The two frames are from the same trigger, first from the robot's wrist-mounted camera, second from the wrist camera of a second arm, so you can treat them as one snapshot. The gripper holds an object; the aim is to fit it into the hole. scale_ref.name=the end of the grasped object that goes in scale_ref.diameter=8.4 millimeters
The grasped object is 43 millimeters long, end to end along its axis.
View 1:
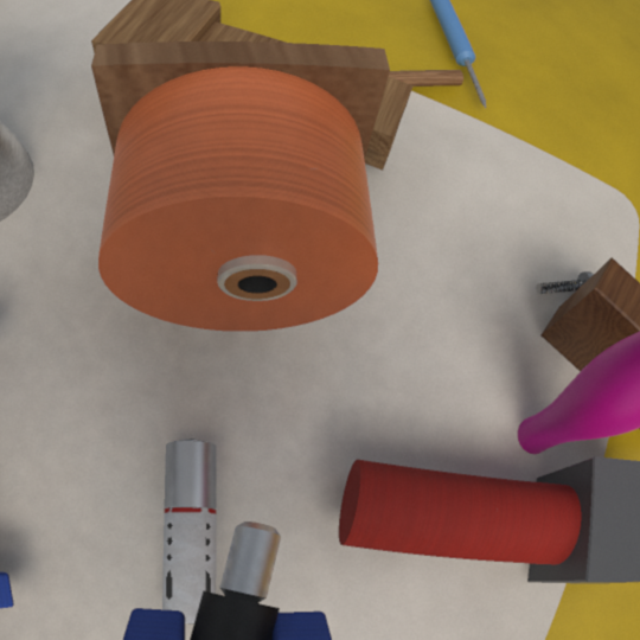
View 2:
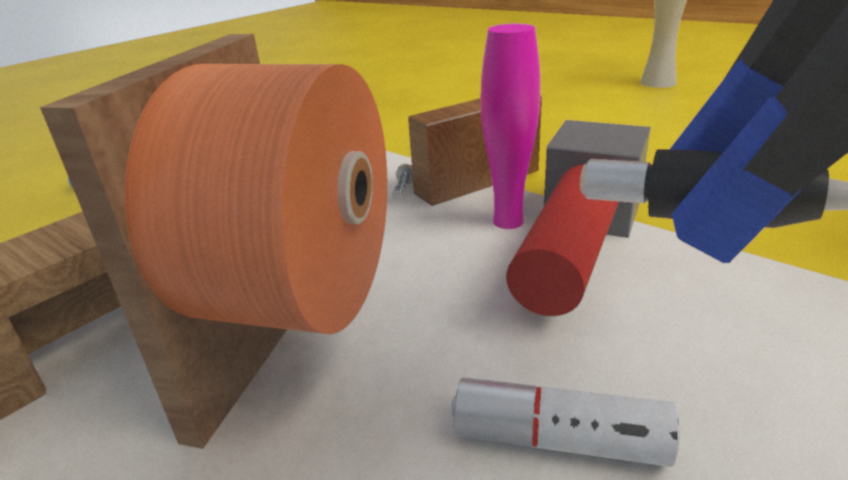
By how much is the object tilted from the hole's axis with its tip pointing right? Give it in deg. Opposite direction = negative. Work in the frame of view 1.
12.7
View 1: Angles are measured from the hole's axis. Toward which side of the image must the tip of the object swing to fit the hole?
Left
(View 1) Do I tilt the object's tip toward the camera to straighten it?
Yes.
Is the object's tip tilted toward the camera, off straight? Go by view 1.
No.
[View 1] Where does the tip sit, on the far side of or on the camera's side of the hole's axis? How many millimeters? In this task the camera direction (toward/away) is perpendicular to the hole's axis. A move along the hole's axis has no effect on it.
camera's side, 5 mm
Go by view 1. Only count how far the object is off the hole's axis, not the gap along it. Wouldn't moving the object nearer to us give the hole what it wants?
No
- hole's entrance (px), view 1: (257, 284)
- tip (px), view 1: (259, 525)
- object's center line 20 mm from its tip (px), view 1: (233, 631)
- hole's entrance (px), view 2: (361, 188)
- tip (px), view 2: (583, 178)
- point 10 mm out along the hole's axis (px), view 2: (401, 190)
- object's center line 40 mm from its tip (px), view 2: (806, 193)
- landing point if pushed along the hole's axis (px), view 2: (359, 168)
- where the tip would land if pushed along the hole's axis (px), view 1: (259, 273)
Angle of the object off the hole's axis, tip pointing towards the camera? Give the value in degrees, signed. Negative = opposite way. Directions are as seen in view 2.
-13.7
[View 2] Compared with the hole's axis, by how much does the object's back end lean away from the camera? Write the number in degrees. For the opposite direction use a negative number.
-13.7
